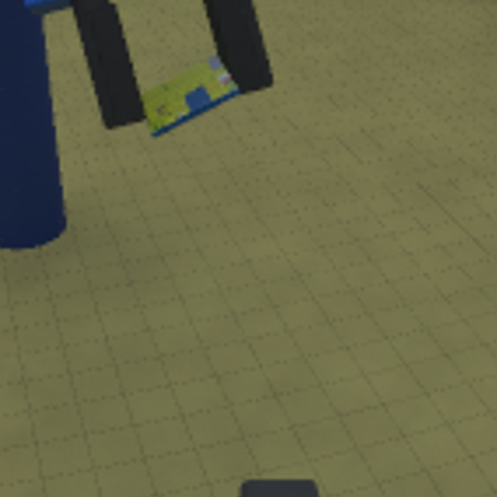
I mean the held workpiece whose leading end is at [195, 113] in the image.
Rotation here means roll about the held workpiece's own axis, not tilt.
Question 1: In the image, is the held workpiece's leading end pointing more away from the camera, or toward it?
Toward
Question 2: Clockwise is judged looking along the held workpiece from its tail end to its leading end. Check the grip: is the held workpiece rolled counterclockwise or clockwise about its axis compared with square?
Clockwise
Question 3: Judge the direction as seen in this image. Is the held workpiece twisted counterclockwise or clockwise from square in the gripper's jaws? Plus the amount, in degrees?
Counterclockwise, 14°
